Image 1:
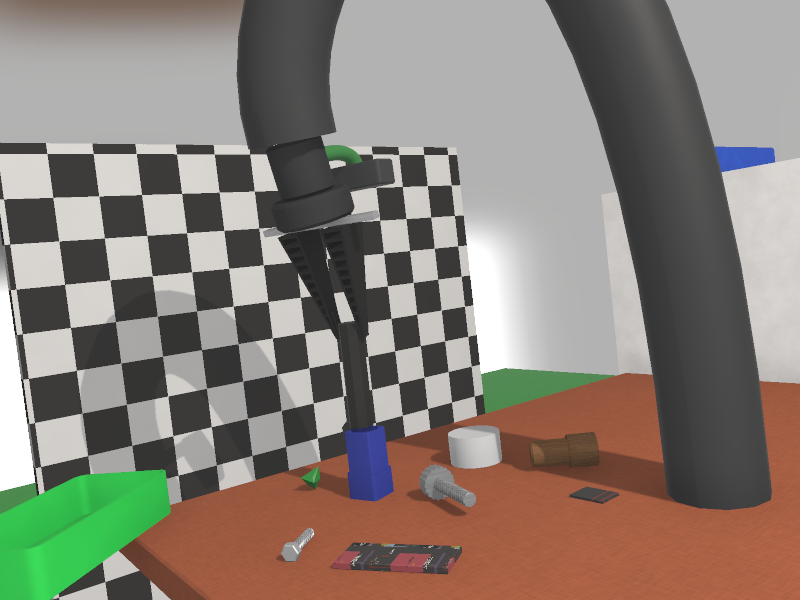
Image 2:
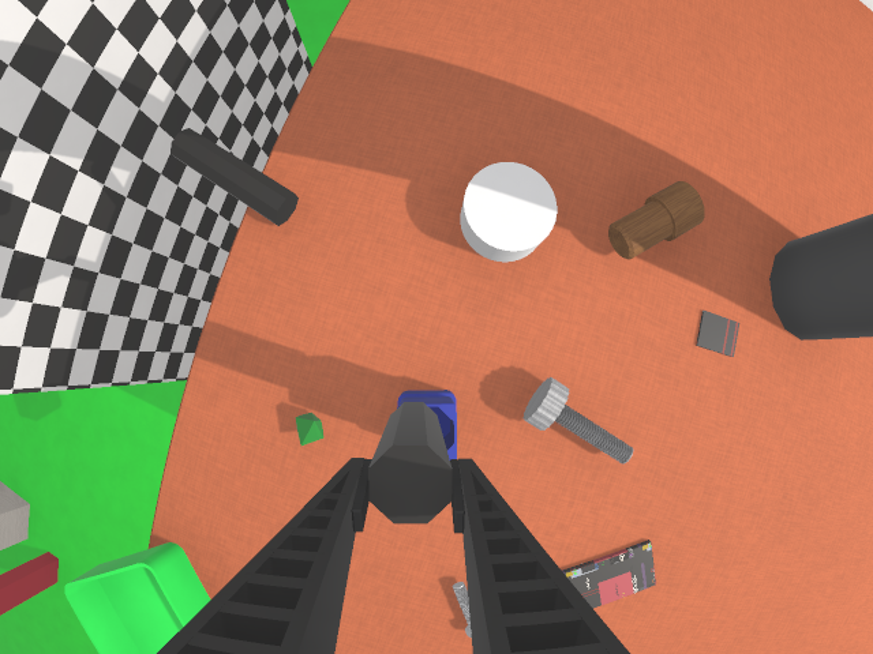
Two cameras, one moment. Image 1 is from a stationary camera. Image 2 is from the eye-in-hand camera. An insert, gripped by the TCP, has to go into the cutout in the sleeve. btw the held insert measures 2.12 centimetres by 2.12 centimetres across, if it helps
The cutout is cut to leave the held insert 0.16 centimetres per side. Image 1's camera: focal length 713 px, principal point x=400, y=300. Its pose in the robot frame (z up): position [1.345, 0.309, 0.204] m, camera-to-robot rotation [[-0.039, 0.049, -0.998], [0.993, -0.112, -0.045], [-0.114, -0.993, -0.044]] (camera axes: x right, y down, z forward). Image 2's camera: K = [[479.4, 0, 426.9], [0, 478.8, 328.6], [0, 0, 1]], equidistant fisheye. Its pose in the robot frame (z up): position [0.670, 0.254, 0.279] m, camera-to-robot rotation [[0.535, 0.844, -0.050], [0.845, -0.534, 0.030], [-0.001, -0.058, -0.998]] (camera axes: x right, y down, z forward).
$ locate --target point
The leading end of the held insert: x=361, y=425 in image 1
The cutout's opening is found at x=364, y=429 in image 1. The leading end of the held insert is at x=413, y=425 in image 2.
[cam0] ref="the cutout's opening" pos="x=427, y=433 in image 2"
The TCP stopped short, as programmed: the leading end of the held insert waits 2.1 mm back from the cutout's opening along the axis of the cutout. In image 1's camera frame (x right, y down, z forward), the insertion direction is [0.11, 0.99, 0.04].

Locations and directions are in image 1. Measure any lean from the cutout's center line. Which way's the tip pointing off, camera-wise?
Away from the camera.
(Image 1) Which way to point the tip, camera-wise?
Toward the camera.
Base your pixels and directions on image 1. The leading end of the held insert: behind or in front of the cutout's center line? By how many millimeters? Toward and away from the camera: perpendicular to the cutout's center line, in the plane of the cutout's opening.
7.1 mm behind
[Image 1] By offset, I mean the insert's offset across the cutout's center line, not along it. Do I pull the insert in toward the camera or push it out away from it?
Pull it in toward the camera, 7.1 mm.
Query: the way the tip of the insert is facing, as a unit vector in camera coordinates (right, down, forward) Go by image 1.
[0.11, 0.99, 0.07]
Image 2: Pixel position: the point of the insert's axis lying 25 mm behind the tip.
x=413, y=435
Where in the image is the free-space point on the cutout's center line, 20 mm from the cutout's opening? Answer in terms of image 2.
x=427, y=440
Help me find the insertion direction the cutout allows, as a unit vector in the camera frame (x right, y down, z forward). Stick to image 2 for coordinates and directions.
[0.00, 0.06, 1.00]
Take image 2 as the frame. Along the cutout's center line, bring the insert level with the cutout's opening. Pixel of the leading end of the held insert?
x=413, y=424
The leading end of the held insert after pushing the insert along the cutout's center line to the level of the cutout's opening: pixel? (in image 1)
x=362, y=427
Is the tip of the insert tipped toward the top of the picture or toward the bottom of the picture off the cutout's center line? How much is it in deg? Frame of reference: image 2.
1 deg up
